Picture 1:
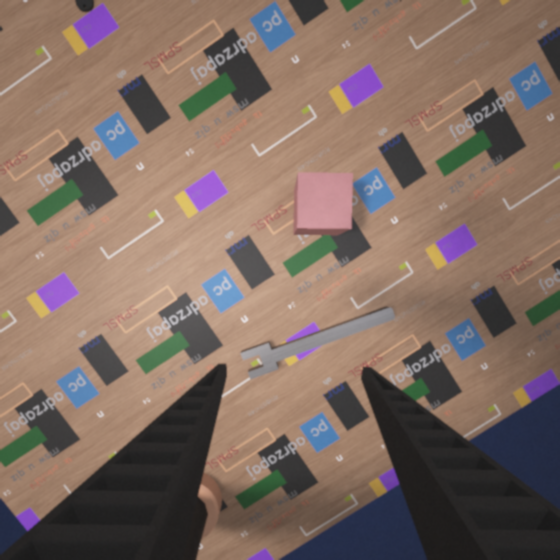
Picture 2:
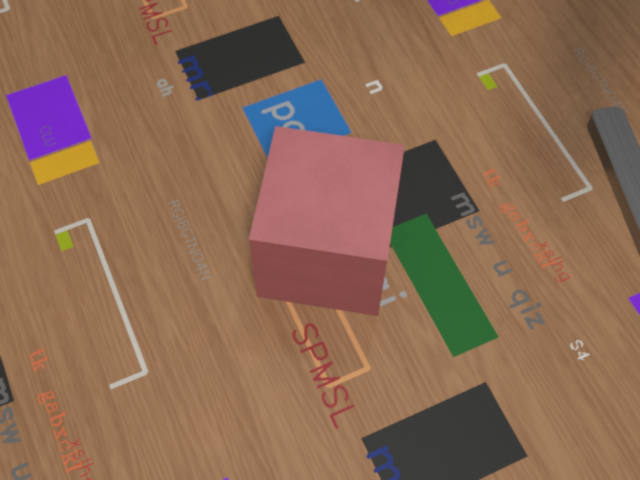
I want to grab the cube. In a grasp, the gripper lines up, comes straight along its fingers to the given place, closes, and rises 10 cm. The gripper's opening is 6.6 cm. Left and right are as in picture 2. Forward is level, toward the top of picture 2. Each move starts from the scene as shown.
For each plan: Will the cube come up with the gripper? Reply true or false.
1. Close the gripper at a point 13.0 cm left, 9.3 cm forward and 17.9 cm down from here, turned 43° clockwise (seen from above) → false
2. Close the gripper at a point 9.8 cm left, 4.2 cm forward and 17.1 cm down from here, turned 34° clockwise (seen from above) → false
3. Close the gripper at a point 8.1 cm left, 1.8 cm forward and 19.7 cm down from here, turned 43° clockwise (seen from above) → false
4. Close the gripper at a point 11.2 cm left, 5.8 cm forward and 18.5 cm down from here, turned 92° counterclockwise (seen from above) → true
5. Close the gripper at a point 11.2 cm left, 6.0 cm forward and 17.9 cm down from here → true
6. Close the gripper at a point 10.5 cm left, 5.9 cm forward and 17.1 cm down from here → true
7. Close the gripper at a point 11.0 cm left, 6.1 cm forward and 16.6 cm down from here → true
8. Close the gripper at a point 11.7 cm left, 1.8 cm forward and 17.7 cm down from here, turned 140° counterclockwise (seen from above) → false
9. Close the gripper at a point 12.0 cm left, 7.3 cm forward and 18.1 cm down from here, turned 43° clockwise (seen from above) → false
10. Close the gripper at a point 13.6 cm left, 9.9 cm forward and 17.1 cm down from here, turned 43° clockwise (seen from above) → false
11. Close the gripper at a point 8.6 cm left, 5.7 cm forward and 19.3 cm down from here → true
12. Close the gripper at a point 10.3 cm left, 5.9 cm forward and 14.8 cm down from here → true
